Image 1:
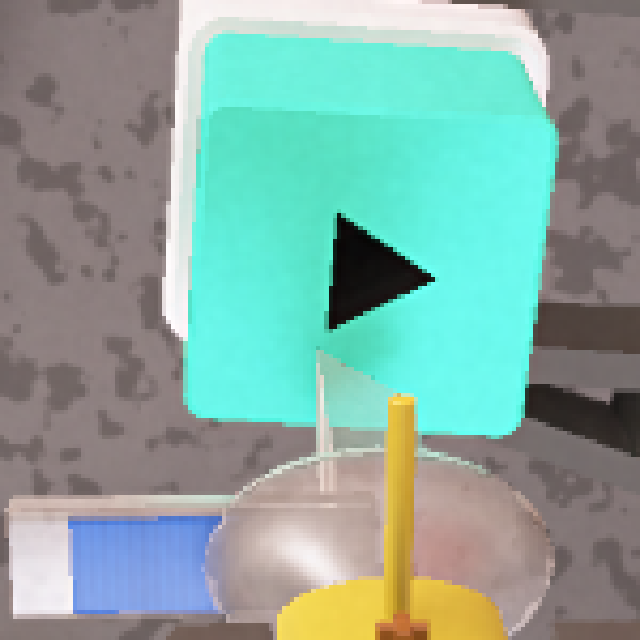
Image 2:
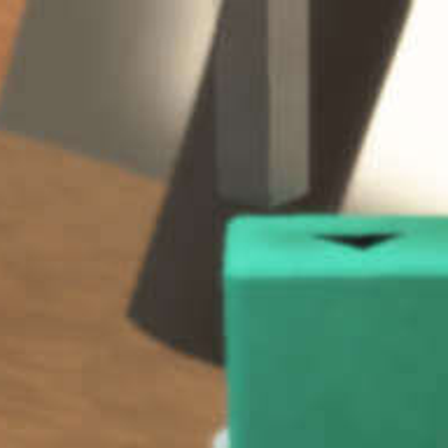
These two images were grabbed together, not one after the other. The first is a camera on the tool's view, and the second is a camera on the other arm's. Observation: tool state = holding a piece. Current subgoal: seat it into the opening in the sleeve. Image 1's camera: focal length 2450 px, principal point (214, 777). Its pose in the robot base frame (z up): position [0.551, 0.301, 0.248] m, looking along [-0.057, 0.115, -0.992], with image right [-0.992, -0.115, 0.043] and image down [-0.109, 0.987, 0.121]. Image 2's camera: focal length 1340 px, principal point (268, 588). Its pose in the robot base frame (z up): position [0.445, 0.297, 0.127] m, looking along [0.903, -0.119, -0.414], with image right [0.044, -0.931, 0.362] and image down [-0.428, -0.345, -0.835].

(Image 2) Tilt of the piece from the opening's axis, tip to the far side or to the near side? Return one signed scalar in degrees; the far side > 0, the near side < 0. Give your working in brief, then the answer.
Tip at (265, 200)
10 mm back along its center line: (263, 41)
If it were straight, that would be at (263, 41)
The difference has a component of 0.2 px to the near side
At about 1.06 px/mm, that's 0.2 / 1.06 = 0.2 mm
Its tail end leans asin(0.2 / 10) = 1° that way, so its tip points to the far side
=> 1
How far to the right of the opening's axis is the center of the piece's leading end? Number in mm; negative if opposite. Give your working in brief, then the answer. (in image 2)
Tip at (265, 200), opening at (358, 239)
Gap along the axis ≈ 2.6 mm
Pushed straight in, it lands at (265, 239)
Its miss has a component of 93.1 px left
Scale that way ≈ 14.63 px/mm
Offset = 93.1 / 14.63 = 6.4 mm
=> -6.4
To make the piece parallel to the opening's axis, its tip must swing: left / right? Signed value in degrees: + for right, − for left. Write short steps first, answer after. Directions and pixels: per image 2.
Tip at (265, 200)
10 mm back along its center line: (263, 41)
If it were straight, that would be at (263, 41)
The difference has a component of 0.0 px left
At about 15.5 px/mm, that's 0.0 / 15.5 = 0.0 mm
Its tail end leans asin(0.0 / 10) = 0° that way
=> 0
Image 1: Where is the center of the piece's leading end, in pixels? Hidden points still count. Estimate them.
(348, 399)
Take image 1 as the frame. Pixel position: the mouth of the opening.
(366, 274)
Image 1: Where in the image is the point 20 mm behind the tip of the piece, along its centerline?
(374, 543)
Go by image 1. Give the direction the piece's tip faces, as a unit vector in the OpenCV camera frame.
[-0.02, -0.48, 0.88]
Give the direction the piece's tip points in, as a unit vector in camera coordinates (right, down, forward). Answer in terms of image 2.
[0.01, 0.90, 0.44]
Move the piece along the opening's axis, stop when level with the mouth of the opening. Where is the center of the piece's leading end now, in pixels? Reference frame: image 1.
(346, 383)
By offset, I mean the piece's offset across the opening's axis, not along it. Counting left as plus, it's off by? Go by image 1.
2.1 mm
